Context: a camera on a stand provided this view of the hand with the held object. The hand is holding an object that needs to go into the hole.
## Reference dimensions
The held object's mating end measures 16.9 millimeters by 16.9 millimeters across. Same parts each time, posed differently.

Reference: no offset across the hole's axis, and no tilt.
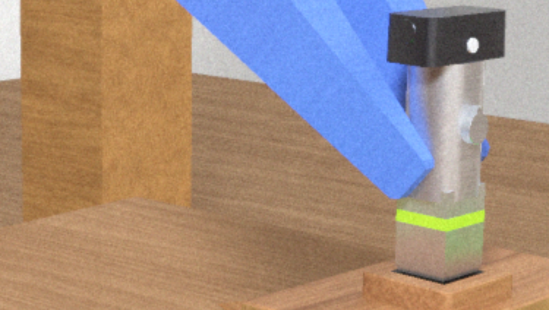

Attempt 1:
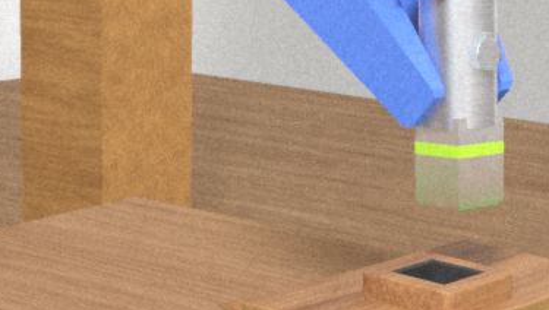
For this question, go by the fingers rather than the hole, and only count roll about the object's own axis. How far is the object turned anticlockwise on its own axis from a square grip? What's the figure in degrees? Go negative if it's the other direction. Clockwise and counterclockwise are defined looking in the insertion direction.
1.0

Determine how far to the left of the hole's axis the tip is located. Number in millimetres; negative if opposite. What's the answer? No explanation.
-5

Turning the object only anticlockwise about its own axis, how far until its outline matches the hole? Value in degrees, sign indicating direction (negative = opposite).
8.9

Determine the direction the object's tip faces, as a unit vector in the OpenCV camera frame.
[0.02, 0.99, 0.13]

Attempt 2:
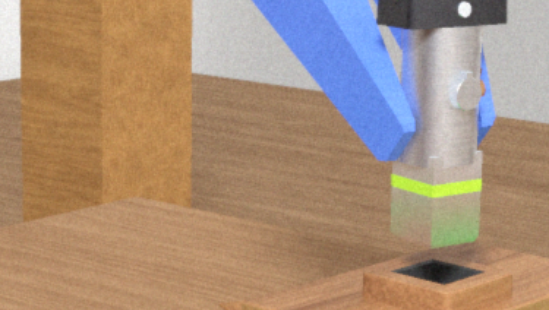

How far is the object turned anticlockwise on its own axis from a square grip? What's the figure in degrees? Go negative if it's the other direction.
8.3

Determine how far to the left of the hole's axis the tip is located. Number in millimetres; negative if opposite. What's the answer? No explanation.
1

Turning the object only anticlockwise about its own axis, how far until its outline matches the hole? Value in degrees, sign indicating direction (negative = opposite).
11.6

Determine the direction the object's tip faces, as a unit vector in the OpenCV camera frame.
[-0.03, 0.98, 0.21]

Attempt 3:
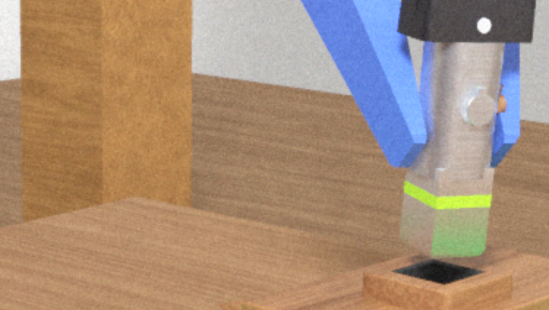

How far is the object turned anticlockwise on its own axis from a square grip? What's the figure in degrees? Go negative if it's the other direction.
6.8

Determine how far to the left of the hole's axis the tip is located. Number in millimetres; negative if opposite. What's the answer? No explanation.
-1

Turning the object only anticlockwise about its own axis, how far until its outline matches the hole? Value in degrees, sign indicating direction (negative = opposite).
21.1

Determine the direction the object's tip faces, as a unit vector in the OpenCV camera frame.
[-0.09, 0.97, 0.24]

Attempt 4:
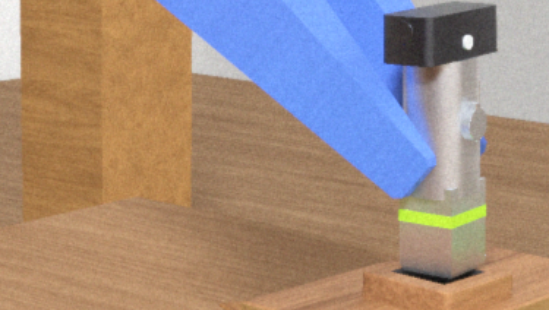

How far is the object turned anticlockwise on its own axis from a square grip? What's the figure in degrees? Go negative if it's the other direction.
0.0

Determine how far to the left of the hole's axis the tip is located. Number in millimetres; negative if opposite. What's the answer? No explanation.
-1

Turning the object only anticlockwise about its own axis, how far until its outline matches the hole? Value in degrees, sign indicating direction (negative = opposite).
-3.8

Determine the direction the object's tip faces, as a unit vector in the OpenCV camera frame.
[0.02, 0.98, 0.22]
